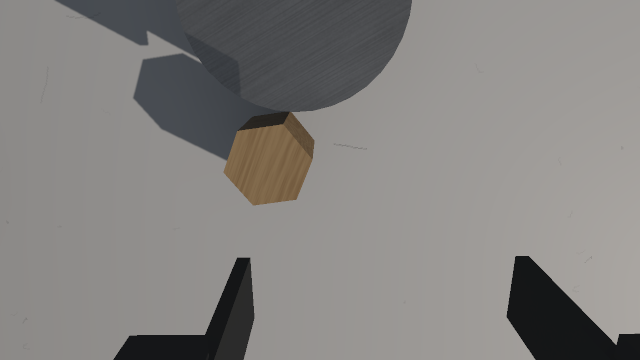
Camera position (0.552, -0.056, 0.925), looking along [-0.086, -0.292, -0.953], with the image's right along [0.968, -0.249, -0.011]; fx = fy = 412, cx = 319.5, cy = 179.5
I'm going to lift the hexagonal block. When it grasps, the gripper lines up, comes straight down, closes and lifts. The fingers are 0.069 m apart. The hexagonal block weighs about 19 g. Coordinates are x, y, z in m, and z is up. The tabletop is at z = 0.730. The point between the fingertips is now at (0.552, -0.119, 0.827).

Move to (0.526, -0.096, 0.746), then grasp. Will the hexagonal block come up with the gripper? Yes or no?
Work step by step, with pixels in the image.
Open fingertips: (213, 154) and (367, 153)
Their height above the table: 0.016 m
Way in: clear.
The fingers overlap it by 0.020 m from their tips.
Width at the pads: 0.035 m
Once gripped, the pads press on it head-on.
Weight: about 19 g
Center of mass: (273, 155), 0.000 m horizontally from the middle of where it's gripped
The pads can hold that.
Answer: Yes
